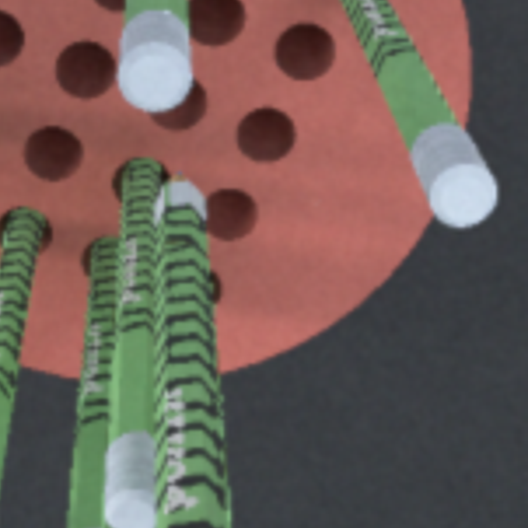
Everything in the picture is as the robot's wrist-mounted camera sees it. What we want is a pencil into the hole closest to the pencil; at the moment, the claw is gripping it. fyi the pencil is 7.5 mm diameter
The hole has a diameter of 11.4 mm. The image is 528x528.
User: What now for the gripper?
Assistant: It's lined up and straight, so guide it straight in.
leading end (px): [179, 174]
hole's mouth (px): [177, 102]
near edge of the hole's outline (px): [176, 73]
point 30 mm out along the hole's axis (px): [179, 167]
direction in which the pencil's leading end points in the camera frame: [-0.04, -0.59, 0.81]
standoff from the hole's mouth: 34.1 mm
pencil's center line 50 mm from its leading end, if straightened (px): [184, 335]
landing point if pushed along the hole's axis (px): [176, 99]
